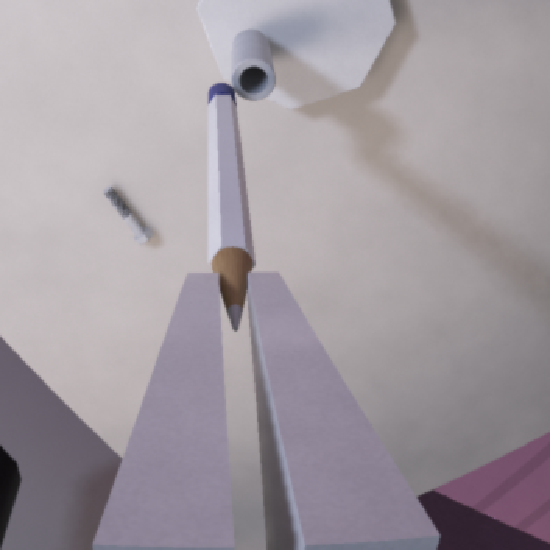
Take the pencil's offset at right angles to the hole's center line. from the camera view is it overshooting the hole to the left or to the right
to the left

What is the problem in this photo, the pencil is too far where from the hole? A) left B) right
A

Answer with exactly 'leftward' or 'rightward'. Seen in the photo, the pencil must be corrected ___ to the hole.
rightward

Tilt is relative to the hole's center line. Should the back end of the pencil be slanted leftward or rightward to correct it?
It should be slanted leftward.

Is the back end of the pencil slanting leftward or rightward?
It slants rightward.

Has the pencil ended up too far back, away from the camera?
Yes
